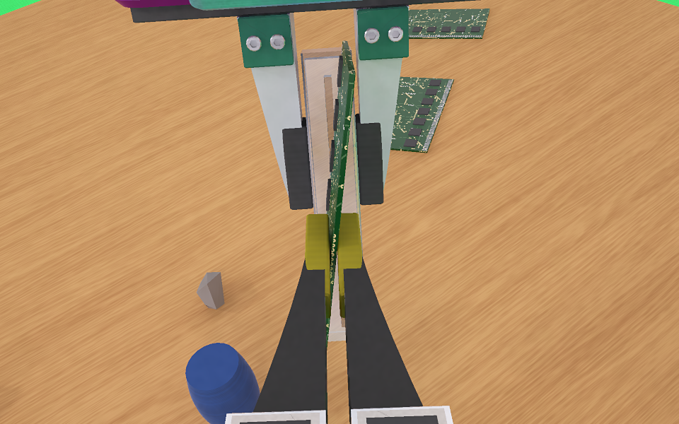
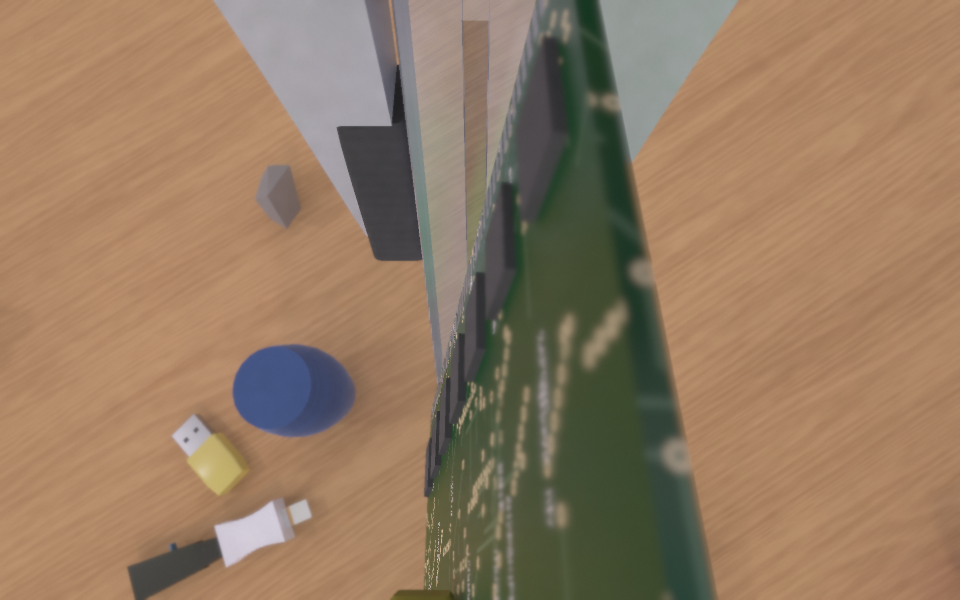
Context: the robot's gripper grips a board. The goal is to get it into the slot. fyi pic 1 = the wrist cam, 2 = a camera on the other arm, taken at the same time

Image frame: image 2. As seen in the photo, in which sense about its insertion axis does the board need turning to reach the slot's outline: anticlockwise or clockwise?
anticlockwise
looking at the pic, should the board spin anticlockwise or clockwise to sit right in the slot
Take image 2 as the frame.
anticlockwise
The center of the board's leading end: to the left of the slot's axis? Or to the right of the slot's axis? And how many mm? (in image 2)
Left, 1.2 mm
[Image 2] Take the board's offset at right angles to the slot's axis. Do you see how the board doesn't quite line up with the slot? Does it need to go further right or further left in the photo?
It needs to go further right.
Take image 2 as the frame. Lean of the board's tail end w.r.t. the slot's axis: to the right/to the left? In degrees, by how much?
0 degrees
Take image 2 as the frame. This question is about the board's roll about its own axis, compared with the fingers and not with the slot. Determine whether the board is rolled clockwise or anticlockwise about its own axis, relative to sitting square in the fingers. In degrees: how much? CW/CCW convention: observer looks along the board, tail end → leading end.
Clockwise, 7 degrees
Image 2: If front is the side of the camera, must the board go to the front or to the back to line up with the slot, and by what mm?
To the back, 13.8 mm.
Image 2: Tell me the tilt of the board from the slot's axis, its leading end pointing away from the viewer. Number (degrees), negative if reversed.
-4
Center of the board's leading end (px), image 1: [331, 180]
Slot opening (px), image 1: [336, 211]
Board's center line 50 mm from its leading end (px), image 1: [333, 241]
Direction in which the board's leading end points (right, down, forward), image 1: [-0.03, -0.40, 0.92]
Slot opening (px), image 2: [475, 311]
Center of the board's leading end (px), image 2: [468, 286]
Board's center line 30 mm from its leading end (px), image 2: [466, 505]
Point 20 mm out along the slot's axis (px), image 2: [475, 424]
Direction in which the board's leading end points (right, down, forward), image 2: [0.00, -0.85, 0.53]
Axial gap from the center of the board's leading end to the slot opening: 4.9 mm
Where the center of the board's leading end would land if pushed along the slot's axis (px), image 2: [468, 259]
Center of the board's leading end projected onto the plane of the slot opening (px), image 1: [331, 176]
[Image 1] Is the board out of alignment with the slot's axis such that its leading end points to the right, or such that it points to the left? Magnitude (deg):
0 degrees
